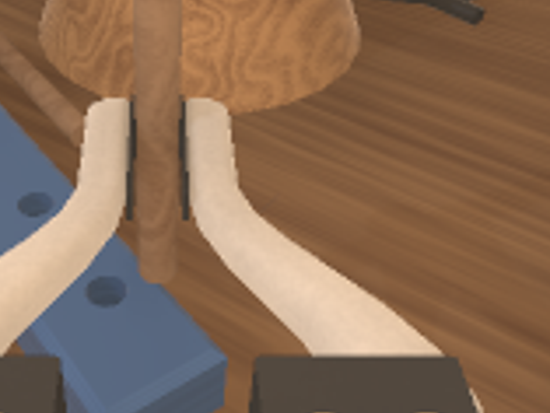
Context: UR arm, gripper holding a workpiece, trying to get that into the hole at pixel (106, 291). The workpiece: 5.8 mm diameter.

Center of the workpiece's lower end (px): x=157, y=270
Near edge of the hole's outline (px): x=106, y=307
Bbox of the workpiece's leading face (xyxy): [138, 256, 176, 284]
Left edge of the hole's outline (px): x=85, y=291
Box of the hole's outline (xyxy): [85, 275, 126, 307]
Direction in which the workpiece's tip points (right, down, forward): [0.00, 0.79, 0.61]

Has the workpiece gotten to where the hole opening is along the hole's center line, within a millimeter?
Yes
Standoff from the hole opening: 0 mm
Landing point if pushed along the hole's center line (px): x=157, y=271
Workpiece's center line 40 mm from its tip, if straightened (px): x=157, y=43

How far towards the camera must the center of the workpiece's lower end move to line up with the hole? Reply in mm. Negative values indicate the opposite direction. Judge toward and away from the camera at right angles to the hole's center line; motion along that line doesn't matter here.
4
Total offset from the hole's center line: 9 mm
